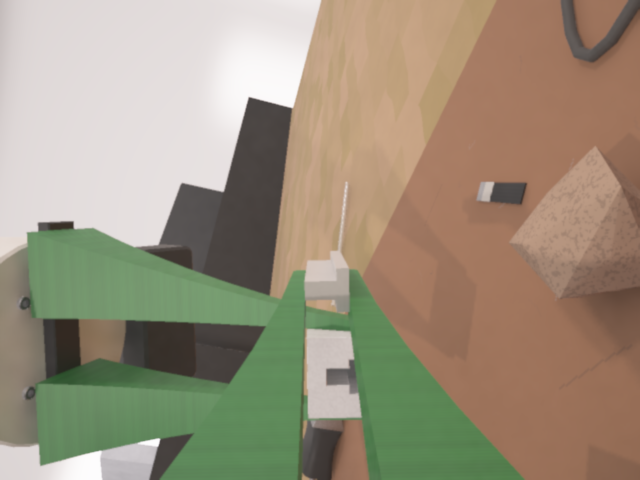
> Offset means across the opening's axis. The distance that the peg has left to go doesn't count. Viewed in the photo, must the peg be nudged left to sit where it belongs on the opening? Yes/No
No

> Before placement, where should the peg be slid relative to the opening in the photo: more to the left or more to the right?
It should be slid more to the right.

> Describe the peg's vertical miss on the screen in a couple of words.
Too far up
